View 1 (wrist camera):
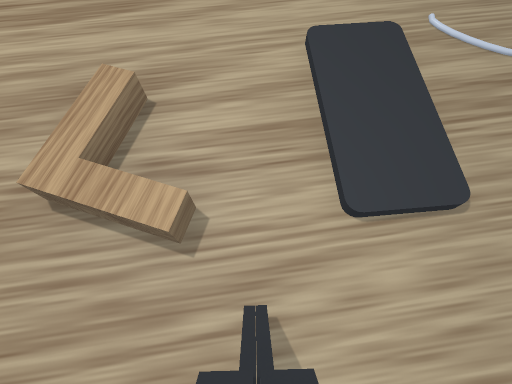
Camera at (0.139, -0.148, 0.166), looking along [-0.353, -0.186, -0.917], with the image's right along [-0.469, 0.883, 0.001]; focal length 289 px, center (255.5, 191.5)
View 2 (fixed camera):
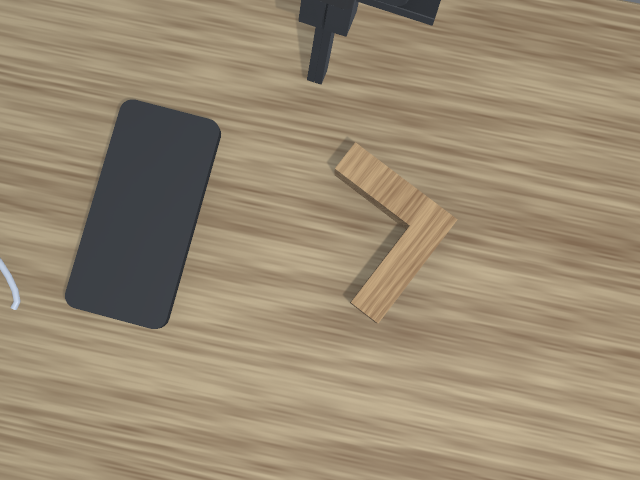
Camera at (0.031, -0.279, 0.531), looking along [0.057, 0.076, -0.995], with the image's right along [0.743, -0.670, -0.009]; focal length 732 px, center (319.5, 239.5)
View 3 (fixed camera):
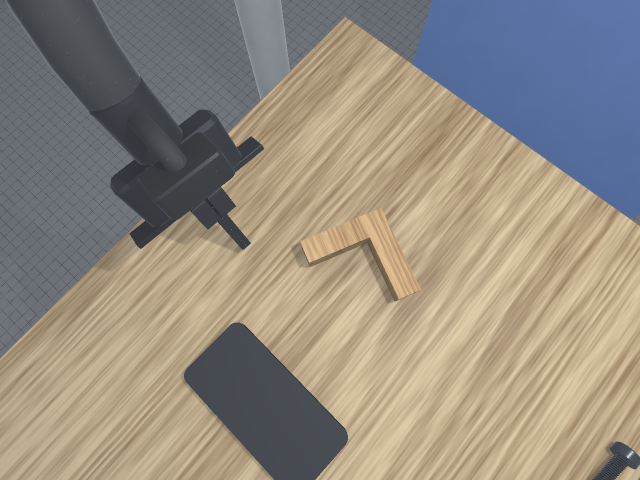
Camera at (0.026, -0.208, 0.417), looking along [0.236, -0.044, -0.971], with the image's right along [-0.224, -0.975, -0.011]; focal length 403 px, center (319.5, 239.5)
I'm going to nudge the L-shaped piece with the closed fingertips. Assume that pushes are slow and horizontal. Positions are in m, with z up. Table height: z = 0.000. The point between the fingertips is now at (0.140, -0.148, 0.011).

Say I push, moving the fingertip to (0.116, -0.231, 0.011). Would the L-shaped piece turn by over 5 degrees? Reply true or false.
false
